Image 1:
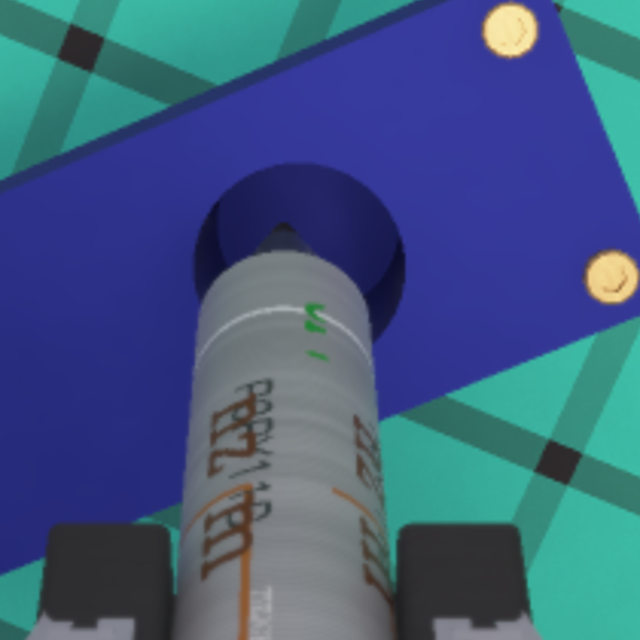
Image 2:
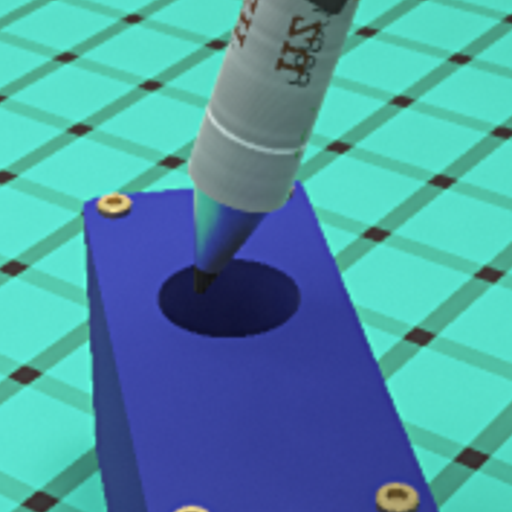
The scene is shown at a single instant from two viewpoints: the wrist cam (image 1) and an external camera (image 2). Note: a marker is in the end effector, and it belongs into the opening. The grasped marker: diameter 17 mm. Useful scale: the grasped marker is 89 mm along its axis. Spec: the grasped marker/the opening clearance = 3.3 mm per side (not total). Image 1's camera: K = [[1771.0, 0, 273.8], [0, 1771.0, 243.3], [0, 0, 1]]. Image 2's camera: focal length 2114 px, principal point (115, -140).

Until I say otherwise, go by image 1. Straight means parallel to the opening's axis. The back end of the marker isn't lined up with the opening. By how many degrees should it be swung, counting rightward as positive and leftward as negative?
-2.3°
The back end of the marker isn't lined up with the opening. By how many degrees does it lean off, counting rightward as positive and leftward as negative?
+2.3°
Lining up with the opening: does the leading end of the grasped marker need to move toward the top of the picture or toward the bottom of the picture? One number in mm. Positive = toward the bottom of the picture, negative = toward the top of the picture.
4.7
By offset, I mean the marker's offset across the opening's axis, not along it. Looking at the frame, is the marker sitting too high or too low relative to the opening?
Too high
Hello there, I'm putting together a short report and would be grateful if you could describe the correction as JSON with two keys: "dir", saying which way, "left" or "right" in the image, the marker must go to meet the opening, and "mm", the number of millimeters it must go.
{"dir": "right", "mm": 1.7}
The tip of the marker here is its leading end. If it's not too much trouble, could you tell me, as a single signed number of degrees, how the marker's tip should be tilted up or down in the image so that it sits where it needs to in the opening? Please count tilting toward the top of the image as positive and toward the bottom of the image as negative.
-18.1°
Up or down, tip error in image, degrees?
Up 18.1°
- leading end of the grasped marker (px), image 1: (283, 228)
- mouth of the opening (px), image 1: (299, 268)
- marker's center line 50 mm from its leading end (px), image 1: (284, 491)
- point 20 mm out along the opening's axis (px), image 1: (292, 301)
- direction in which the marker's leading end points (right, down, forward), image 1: [0.00, -0.45, 0.89]
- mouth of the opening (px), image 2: (229, 297)
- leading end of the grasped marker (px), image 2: (198, 291)
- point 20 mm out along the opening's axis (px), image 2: (226, 190)
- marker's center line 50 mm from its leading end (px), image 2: (290, 31)
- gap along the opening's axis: 1.5 mm
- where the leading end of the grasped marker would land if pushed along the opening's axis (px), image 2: (199, 299)
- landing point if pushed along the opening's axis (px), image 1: (284, 226)
